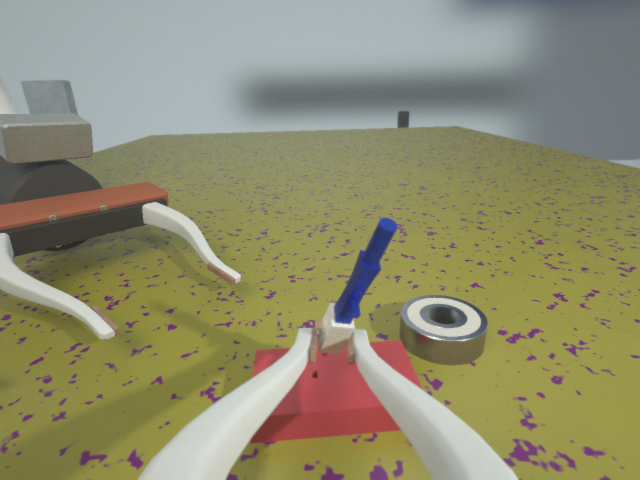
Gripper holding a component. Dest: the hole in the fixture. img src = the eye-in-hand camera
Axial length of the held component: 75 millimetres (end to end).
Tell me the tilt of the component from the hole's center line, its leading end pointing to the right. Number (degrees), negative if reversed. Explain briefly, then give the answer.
Leading end at (323, 352)
50 mm back along its center line: (360, 278)
If it were straight, that would be at (320, 243)
The difference has a component of 36.6 px to the right
At about 2.8 px/mm, that's 36.6 / 2.8 = 13.1 mm
Its top leans asin(13.1 / 50) = 15° that way, so its leading end points to the left
Answer: -15
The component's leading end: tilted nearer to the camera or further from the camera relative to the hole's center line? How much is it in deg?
further, 23°
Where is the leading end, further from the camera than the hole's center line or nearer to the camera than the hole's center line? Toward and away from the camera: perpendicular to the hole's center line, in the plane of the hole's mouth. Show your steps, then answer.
Leading end at (323, 352), hole at (314, 374)
Gap along the axis ≈ 8.7 mm
Pushed straight in, it lands at (323, 368)
Its miss has a component of 5.1 px further from the camera
Scale that way ≈ 1.58 px/mm
Offset = 5.1 / 1.58 = 3.2 mm
Answer: further
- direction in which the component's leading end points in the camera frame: [-0.25, 0.69, 0.68]
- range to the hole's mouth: 17.3 cm
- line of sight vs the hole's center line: 49°
